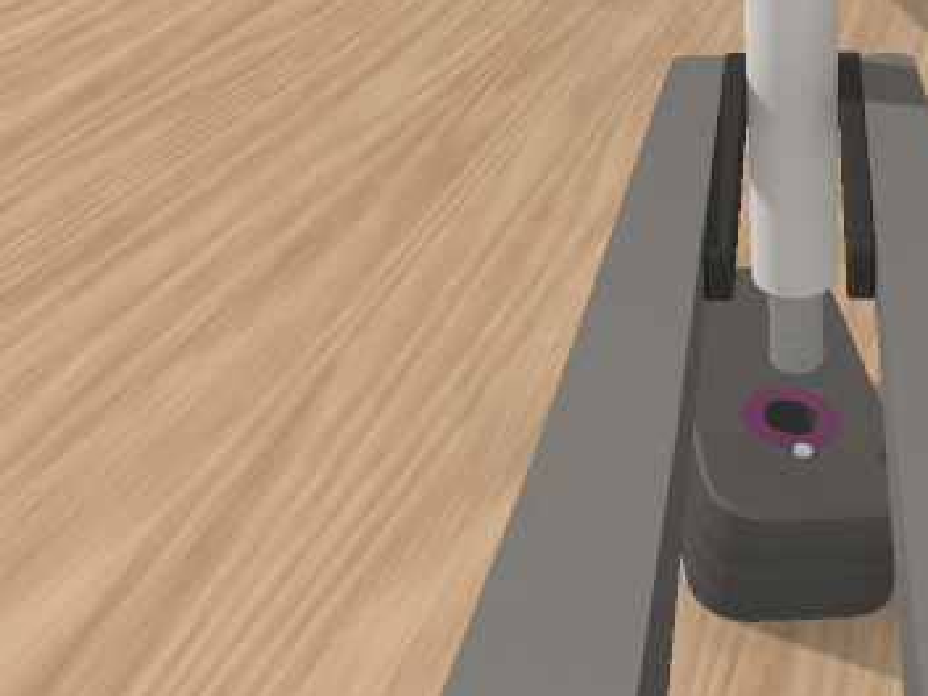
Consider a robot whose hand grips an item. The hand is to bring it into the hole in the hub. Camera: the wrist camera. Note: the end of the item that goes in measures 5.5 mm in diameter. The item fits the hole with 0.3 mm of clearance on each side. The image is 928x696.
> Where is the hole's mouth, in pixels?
[791, 417]
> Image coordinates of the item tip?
[796, 363]
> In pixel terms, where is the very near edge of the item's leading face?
[795, 375]
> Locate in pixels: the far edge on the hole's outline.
[794, 401]
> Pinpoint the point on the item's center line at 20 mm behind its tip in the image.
[794, 195]
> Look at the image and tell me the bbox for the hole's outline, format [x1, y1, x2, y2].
[763, 400, 818, 435]
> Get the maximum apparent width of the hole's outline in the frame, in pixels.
57
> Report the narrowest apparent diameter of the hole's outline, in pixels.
34
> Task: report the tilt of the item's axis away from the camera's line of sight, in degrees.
54
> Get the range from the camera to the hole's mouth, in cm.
16.2 cm
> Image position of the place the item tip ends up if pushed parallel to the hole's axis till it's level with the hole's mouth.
[785, 424]
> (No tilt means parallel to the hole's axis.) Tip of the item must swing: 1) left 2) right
1
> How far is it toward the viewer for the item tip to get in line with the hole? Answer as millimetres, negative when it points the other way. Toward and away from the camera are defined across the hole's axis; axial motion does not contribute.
-1
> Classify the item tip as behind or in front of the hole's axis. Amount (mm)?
1 mm in front
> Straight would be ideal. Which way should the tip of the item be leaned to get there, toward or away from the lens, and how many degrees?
Toward the lens, 4°
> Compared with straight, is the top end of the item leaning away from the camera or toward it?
Toward
